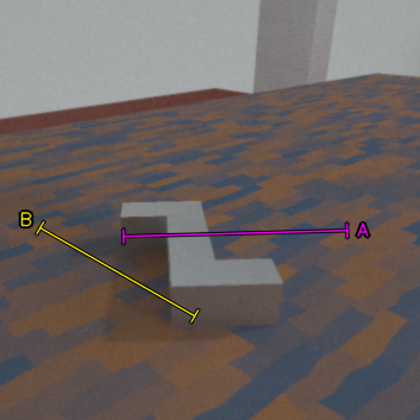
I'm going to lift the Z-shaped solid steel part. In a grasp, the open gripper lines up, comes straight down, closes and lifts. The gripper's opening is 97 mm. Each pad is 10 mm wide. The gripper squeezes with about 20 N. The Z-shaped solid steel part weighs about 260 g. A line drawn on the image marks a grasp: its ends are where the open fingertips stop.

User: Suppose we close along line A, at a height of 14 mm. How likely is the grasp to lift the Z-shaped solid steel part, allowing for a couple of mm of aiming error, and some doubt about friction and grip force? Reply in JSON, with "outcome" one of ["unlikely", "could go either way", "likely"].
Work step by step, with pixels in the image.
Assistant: Open fingertips: (123, 236) and (347, 230)
Way in: clear.
The fingers overlap it by 3 mm from their tips.
Width at the pads: 16 mm
Once gripped, the pads press on it head-on.
Weight: about 260 g
Center of mass: (188, 254), 8 mm horizontally from the middle of where it's gripped
The pads can hold that.
Answer: {"outcome": "likely"}
